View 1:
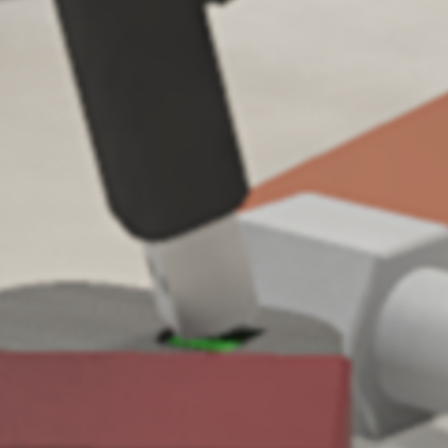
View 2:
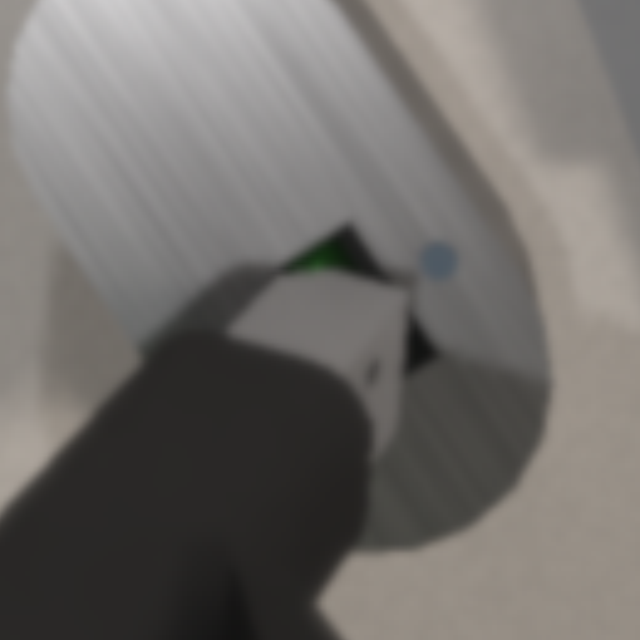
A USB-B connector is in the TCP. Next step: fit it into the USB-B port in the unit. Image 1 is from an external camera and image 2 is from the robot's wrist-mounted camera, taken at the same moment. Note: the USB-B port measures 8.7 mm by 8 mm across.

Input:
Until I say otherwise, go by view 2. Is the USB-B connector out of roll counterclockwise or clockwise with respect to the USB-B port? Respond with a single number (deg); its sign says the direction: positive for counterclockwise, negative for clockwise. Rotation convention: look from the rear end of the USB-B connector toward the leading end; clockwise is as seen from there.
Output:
-41
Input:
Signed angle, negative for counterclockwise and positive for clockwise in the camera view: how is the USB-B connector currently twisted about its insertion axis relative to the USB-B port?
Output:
41°
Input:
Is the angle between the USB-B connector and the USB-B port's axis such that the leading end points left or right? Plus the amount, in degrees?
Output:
Right, 17 degrees
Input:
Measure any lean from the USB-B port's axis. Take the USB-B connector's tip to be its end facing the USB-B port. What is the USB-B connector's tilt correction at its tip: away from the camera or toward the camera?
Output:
The tip needs 11° away from the camera.
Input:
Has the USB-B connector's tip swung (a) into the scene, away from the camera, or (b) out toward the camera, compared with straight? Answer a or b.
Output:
b
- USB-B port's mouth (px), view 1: (205, 335)
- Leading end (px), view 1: (208, 312)
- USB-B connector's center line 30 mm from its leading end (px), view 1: (136, 32)
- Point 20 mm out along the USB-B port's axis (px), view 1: (204, 120)
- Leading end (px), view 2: (338, 340)
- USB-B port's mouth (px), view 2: (335, 325)
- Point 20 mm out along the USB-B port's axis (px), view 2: (327, 441)
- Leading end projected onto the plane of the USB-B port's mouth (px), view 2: (339, 329)
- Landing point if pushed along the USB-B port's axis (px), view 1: (208, 336)
